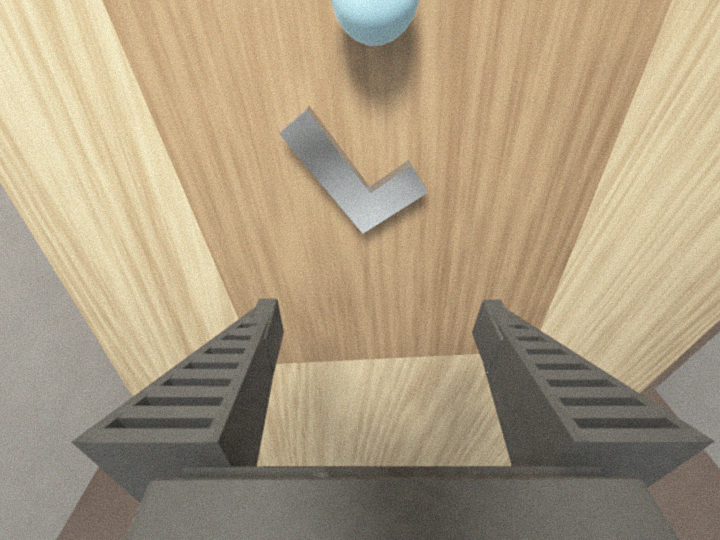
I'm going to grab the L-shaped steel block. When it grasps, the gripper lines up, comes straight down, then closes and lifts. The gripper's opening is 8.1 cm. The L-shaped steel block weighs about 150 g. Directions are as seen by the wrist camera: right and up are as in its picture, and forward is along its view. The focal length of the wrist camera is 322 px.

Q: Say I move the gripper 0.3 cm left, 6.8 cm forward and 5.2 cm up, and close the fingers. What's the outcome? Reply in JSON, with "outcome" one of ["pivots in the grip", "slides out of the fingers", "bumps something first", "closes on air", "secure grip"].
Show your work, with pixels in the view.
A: Open fingertips: (303, 217) and (432, 219)
Their height above the table: 0.2 cm
Way in: clear.
The fingers overlap it by 0.8 cm from their tips.
They meet a corner or a slope.
That's too steep for friction to hold.
Answer: {"outcome": "slides out of the fingers"}

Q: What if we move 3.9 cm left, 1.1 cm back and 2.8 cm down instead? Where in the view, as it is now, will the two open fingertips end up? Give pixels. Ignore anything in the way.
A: (170, 394) and (384, 394)

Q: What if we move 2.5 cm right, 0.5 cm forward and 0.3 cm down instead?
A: (343, 322) and (531, 323)
